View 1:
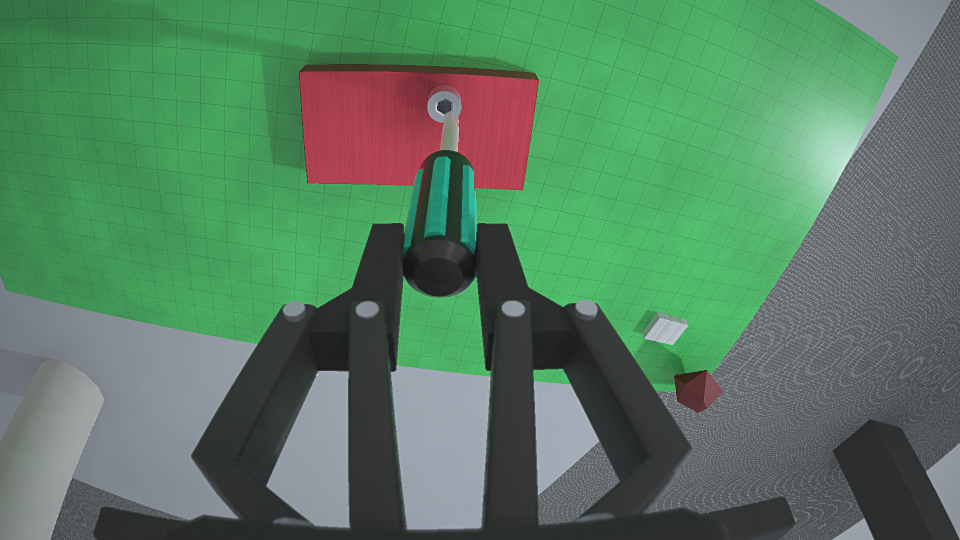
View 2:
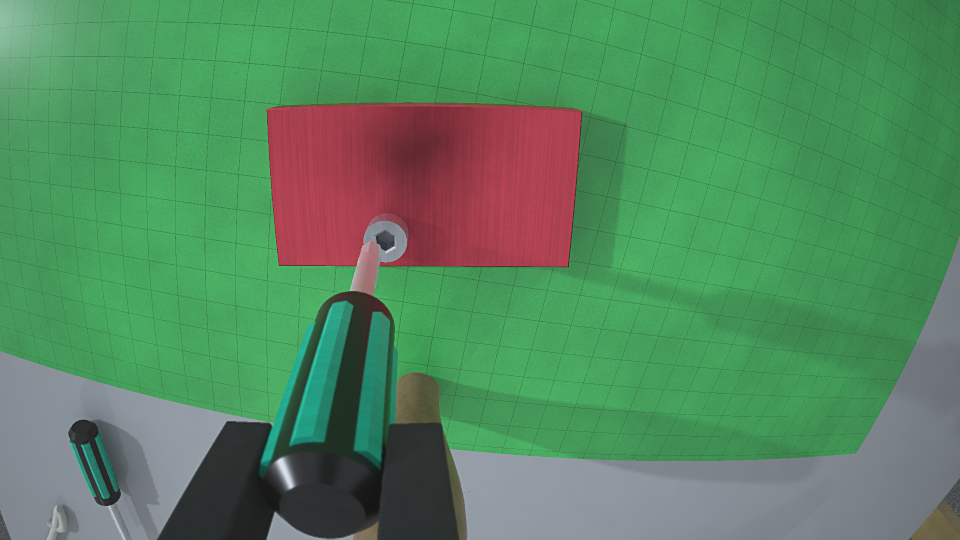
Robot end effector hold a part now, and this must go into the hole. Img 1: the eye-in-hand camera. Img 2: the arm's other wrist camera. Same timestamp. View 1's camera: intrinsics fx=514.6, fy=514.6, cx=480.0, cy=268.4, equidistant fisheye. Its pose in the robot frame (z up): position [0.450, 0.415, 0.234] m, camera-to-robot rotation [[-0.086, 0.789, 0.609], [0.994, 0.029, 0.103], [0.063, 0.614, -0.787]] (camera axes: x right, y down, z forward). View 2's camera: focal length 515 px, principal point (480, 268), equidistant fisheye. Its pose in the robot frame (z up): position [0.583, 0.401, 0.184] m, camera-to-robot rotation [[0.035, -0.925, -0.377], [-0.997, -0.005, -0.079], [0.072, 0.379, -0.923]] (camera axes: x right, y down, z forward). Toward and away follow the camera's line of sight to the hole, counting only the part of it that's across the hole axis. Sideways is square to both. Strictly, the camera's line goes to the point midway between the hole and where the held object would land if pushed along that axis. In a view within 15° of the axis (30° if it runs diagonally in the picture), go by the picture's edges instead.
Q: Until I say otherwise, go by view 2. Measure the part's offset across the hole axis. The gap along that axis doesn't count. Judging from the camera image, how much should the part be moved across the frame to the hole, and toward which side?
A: 3.3 mm toward the right
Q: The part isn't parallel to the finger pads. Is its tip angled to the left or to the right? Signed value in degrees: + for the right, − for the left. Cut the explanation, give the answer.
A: -3
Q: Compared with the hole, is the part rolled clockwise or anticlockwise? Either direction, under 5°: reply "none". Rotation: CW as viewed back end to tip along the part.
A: none
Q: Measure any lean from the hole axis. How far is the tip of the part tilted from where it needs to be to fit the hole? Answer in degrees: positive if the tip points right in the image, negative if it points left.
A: -2°
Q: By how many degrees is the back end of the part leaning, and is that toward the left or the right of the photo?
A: 2°, toward the right.
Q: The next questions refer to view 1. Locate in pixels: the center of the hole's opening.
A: (444, 107)
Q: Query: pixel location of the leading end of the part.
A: (451, 119)
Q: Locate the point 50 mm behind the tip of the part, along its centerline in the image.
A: (446, 174)
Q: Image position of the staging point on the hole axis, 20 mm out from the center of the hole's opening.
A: (444, 124)
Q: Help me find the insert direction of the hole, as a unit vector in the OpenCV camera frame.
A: [-0.06, -0.61, 0.79]
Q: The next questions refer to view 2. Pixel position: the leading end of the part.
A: (371, 249)
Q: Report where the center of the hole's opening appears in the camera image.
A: (385, 241)
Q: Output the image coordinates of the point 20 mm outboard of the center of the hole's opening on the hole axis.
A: (378, 264)
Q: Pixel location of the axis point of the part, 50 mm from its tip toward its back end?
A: (355, 327)
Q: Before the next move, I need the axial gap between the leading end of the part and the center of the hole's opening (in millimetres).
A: 11.2 mm
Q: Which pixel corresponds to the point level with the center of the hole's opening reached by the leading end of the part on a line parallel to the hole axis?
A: (375, 238)
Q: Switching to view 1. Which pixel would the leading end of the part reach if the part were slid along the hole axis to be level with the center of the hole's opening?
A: (451, 110)
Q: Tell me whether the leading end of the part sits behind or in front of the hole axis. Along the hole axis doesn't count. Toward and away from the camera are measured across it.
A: behind
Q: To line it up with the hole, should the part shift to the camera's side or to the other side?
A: the camera's side
